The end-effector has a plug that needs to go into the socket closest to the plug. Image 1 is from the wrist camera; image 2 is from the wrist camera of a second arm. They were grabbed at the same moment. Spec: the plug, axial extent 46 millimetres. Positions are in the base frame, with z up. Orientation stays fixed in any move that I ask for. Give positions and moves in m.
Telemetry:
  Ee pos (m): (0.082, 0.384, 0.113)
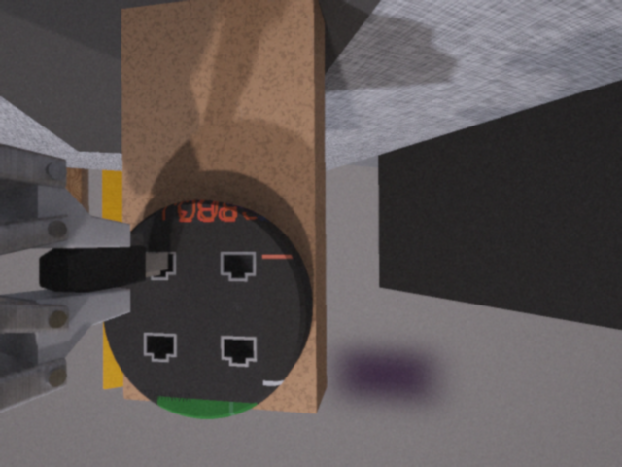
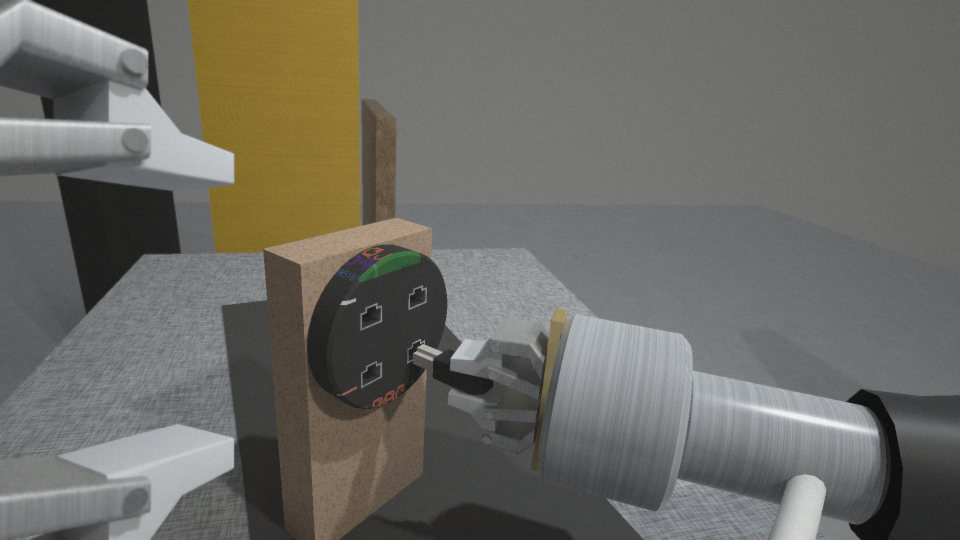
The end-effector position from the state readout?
(0.082, 0.384, 0.113)

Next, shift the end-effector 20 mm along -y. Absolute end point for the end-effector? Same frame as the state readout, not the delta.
(0.082, 0.364, 0.113)
